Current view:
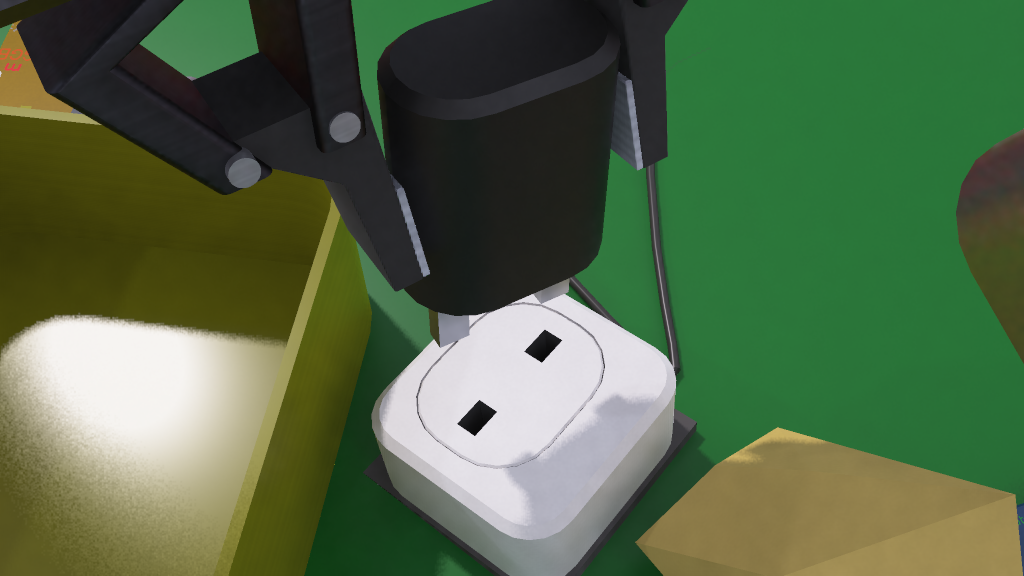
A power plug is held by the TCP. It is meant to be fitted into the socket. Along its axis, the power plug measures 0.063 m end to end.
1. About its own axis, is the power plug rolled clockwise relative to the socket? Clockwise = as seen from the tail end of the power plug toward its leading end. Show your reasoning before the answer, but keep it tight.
Across its leading end, its midline runs from (435, 342) to (563, 287)
Matched to the socket, that would run from (452, 358) to (545, 272)
So it's rolled about 21° clockwise
Answer: yes
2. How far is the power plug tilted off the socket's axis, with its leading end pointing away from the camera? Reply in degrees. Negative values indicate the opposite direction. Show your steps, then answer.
Leading end at (500, 314)
50 mm back along its center line: (500, 110)
If it were straight, that would be at (473, 128)
The difference has a component of 15.7 px further from the camera
At about 4.44 px/mm, that's 15.7 / 4.44 = 3.5 mm
Its tail end leans asin(3.5 / 50) = 4° that way, so its leading end points nearer to the camera
Answer: -4
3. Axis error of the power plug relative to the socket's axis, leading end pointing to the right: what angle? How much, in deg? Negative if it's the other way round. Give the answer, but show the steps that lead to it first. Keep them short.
Leading end at (500, 314)
50 mm back along its center line: (500, 110)
If it were straight, that would be at (473, 128)
The difference has a component of 29.2 px to the right
At about 6.31 px/mm, that's 29.2 / 6.31 = 4.6 mm
Its tail end leans asin(4.6 / 50) = 5° that way, so its leading end points to the left
Answer: -5
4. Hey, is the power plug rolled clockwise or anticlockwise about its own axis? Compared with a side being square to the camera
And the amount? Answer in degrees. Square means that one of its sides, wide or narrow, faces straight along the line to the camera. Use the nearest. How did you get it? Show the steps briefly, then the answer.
Across its leading end, its midline runs from (435, 342) to (563, 287)
Square to the camera, that would run from (427, 314) to (574, 314)
So it's rolled about 30° anticlockwise
Answer: anticlockwise, 30 deg
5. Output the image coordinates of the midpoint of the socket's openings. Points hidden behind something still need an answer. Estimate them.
(510, 381)
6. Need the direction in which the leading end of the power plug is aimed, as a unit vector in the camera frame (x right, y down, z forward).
[-0.01, 0.67, 0.75]
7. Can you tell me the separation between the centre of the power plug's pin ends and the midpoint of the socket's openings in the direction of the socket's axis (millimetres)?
23.9 mm
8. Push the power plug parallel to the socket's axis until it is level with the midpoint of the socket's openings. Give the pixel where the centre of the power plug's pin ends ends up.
(510, 380)
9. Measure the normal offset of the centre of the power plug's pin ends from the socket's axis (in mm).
0.2 mm
